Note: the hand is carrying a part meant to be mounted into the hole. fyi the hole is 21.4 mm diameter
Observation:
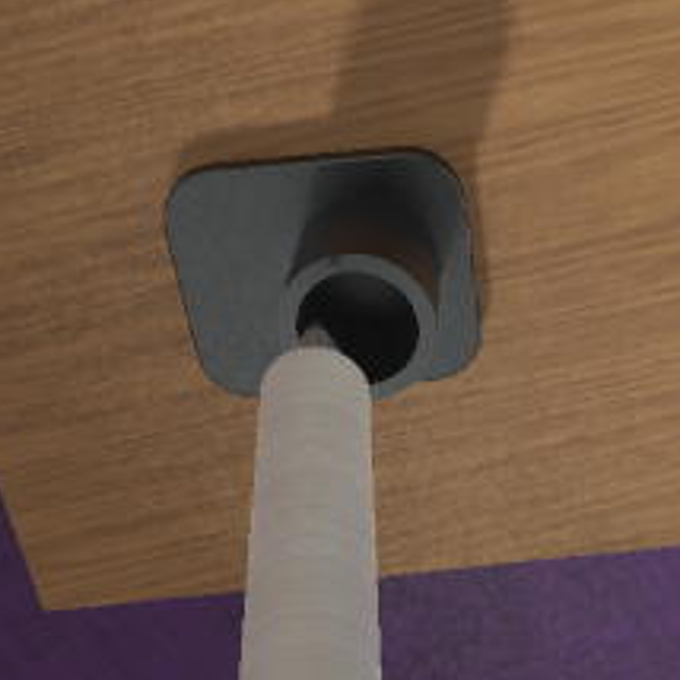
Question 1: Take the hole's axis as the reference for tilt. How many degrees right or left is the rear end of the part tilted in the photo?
5° right.
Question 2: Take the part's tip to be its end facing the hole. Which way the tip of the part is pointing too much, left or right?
It points too much to the left.
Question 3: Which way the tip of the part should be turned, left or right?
It should be turned to the right.
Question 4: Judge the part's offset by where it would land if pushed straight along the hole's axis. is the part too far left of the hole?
yes
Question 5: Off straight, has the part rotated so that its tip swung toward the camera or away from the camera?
Toward the camera
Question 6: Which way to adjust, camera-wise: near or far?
Far.
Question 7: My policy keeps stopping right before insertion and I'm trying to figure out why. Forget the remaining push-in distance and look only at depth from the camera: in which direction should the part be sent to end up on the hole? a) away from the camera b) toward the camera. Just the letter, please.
a
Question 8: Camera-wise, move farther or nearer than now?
Farther
